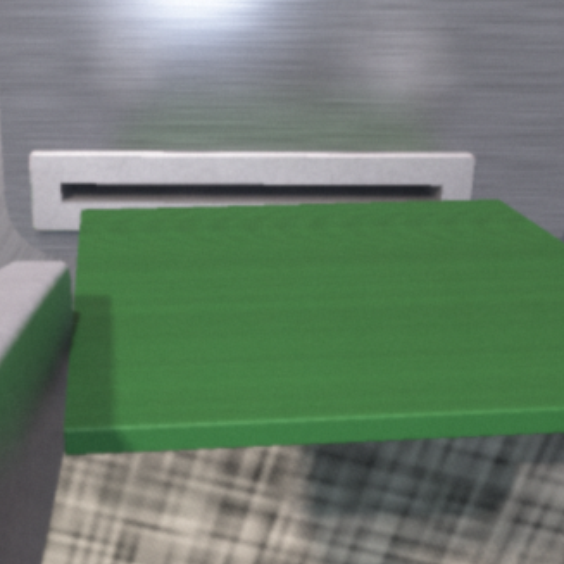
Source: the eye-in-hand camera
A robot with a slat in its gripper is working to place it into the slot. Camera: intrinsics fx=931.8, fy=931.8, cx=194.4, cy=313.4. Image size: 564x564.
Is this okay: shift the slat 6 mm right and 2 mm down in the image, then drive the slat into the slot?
No. That move goes the wrong way. Tilt the slat's tail end 5° left, pivoting on its leading end. Shift the slat 6 mm left and 2 mm down in the image. Then slide it straight in.
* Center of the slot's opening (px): (251, 193)
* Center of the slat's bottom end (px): (293, 211)
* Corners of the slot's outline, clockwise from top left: (60, 183), (442, 185), (440, 204), (61, 202)
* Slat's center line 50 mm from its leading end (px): (378, 335)
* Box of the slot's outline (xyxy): [60, 183, 442, 204]
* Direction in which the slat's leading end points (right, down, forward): [-0.09, -0.38, 0.92]
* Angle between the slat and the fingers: 5°

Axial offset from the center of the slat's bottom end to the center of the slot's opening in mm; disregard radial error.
Unclear from nearly end-on: probably 5 to 23 mm. A look from the side would settle it.
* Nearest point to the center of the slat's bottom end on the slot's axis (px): (257, 221)
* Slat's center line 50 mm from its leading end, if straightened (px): (337, 329)
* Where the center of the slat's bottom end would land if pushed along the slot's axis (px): (283, 184)
